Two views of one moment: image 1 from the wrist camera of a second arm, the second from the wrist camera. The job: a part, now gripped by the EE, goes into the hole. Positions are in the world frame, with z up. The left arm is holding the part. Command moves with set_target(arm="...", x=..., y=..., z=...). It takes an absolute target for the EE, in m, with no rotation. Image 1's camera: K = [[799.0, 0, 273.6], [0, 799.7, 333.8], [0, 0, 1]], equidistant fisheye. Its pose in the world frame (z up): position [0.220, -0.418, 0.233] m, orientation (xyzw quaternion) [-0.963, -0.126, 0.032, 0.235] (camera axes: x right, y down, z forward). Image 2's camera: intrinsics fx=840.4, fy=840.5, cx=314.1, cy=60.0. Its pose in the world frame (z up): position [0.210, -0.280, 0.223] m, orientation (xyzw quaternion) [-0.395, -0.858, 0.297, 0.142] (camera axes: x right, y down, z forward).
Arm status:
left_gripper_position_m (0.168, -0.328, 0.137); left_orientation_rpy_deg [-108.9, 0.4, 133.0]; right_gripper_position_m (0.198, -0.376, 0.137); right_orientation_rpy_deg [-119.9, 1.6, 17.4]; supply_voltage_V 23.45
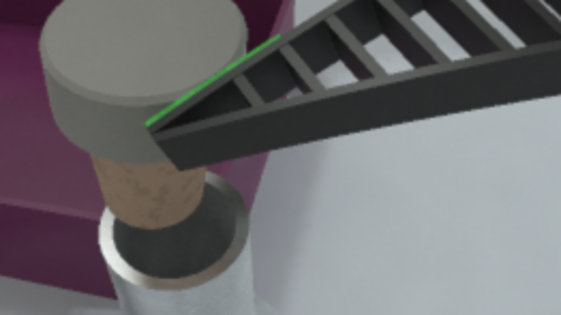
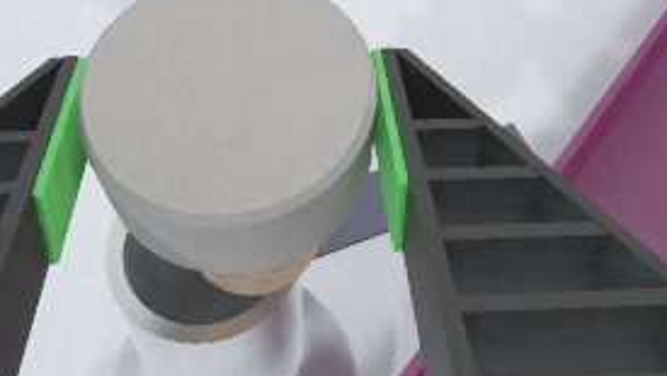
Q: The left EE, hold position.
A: set_target(arm="left", x=0.168, y=-0.328, z=0.137)
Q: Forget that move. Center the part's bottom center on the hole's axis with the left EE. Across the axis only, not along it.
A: set_target(arm="left", x=0.174, y=-0.334, z=0.137)
